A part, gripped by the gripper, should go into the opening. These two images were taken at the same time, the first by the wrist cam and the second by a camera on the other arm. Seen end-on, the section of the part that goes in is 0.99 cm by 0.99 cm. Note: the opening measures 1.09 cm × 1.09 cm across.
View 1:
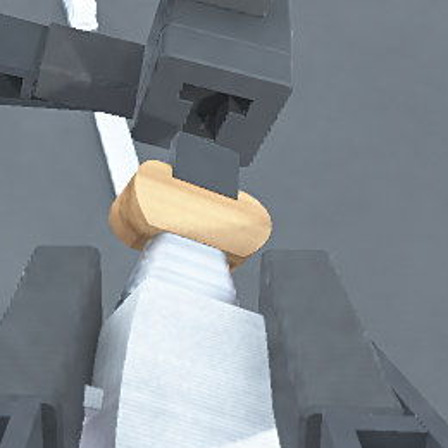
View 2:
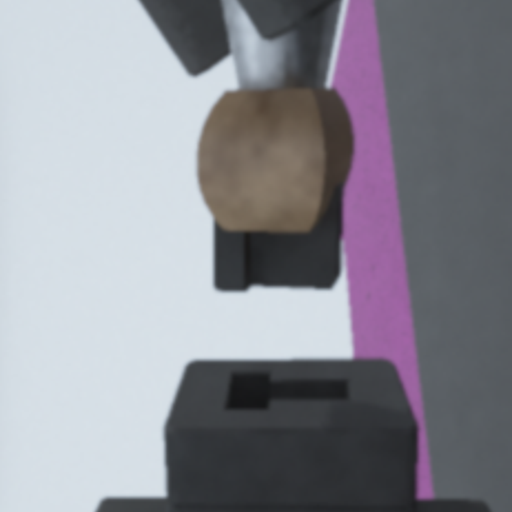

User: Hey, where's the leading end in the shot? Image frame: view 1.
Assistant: (194, 159)

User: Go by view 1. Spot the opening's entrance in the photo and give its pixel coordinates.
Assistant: (207, 115)

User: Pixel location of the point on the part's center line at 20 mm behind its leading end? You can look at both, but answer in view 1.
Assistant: (183, 275)

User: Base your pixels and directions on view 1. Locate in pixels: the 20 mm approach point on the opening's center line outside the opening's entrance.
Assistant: (199, 216)

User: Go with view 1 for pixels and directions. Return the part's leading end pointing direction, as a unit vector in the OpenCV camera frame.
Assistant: [0.14, -0.75, 0.65]

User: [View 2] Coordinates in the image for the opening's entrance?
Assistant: (289, 389)

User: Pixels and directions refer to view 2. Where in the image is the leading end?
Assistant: (281, 283)

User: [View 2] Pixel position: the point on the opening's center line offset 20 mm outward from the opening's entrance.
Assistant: (288, 167)

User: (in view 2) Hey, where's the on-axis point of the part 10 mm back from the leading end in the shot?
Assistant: (283, 166)

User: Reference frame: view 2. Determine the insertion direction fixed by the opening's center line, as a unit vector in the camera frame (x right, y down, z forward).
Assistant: [0.03, 0.96, 0.27]

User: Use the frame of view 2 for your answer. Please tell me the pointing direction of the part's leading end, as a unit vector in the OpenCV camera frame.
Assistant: [0.01, 0.96, 0.27]

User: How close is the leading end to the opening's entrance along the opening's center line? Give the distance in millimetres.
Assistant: 10.3 mm

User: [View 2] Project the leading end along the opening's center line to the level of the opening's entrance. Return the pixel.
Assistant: (282, 395)

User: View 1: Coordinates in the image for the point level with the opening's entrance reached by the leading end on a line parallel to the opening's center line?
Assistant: (198, 110)

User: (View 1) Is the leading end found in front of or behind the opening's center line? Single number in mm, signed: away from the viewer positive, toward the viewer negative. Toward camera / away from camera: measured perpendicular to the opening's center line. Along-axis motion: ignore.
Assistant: -1.0

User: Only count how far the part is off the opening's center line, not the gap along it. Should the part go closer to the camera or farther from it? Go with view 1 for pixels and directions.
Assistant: Farther

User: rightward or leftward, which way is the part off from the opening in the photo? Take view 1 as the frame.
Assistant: leftward

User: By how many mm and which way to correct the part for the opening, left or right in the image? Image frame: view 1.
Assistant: 1.5 mm right

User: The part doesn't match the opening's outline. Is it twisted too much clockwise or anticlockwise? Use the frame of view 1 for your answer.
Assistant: clockwise

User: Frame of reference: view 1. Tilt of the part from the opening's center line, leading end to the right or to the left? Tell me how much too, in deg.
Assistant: 0°

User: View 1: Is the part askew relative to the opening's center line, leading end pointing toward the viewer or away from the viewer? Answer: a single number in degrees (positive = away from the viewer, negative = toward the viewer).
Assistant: -1
